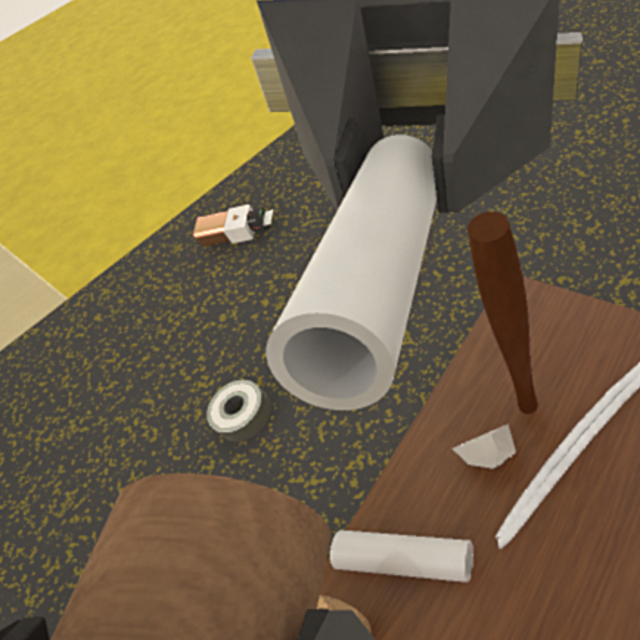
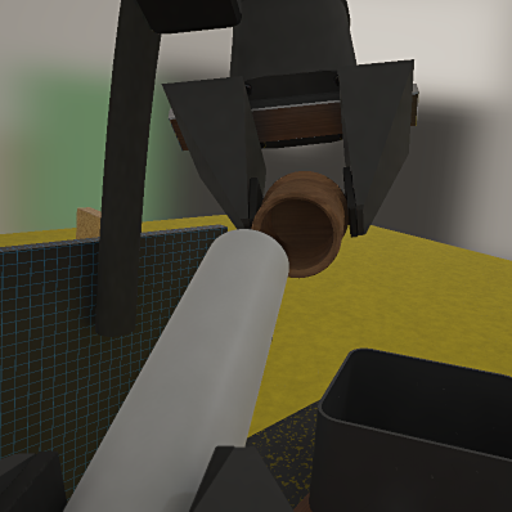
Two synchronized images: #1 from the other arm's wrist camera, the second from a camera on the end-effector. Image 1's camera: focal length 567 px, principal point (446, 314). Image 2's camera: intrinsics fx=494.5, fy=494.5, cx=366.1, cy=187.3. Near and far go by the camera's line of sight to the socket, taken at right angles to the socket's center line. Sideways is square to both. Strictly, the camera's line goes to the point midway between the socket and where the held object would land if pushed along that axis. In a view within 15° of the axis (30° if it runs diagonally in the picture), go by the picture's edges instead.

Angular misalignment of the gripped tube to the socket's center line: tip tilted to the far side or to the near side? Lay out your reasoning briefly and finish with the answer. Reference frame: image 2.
Tip at (247, 265)
50 mm back along its center line: (168, 466)
If it were straight, that would be at (160, 408)
The difference has a component of 56.4 px to the far side
At about 6.43 px/mm, that's 56.4 / 6.43 = 8.8 mm
Its tail end leans asin(8.8 / 50) = 10° that way, so its tip points to the near side
=> near side
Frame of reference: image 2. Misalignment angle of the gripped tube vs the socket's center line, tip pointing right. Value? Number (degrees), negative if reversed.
-5
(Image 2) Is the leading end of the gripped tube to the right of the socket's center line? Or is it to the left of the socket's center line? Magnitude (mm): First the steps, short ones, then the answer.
Tip at (247, 265), socket at (296, 236)
Gap along the axis ≈ 22.7 mm
Pushed straight in, it lands at (266, 234)
Its miss has a component of 27.2 px left
Scale that way ≈ 3.67 px/mm
Offset = 27.2 / 3.67 = 7.4 mm
=> 7.4 mm left
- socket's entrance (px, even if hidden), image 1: (229, 519)
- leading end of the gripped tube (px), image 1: (330, 364)
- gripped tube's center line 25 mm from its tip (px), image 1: (365, 272)
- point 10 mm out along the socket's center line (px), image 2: (291, 248)
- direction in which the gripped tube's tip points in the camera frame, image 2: [0.00, -0.41, 0.91]
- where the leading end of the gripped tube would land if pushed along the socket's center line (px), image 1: (291, 518)
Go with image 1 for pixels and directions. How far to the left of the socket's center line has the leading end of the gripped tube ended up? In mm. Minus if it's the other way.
-6.9
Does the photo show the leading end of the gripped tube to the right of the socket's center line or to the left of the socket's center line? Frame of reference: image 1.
right
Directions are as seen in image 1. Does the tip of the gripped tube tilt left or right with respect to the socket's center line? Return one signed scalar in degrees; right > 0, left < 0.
-5
